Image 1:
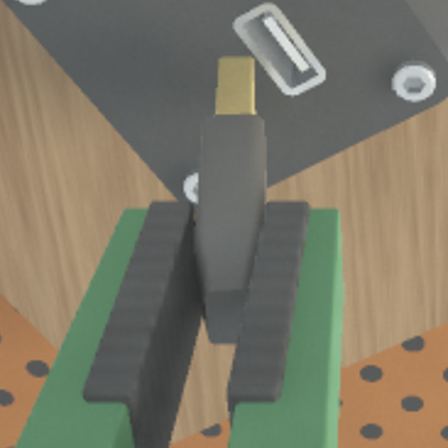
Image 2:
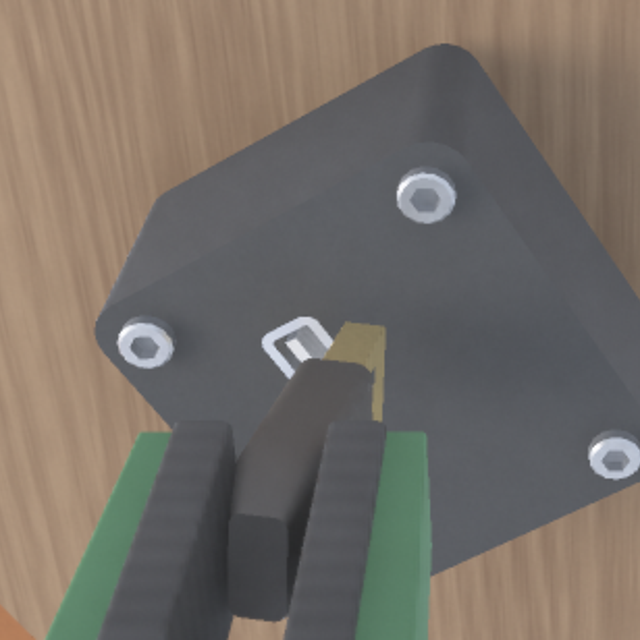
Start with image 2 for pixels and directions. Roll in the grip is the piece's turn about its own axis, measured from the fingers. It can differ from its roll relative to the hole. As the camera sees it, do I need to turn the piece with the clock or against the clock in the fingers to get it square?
against
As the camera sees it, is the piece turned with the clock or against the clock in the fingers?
with
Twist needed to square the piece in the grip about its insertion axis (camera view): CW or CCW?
CCW
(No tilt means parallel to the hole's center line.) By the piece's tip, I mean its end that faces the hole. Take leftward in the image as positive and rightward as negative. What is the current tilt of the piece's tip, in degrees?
-9°
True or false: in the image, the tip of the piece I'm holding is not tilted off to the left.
True
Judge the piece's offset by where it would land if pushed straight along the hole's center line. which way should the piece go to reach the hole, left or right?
left
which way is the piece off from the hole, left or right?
right
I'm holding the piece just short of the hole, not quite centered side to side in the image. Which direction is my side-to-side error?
Rightward.
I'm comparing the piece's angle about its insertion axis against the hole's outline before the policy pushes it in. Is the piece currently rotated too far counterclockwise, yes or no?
No.
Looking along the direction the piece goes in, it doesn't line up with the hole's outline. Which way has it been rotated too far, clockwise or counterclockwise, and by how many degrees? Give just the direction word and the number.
clockwise 34
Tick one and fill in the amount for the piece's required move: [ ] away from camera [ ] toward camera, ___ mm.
Away from camera, 4.5 mm
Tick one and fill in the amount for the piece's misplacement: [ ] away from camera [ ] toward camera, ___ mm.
Toward camera, 4.5 mm
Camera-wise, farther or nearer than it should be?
Nearer
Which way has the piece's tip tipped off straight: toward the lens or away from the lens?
Away from the lens, by 9°.
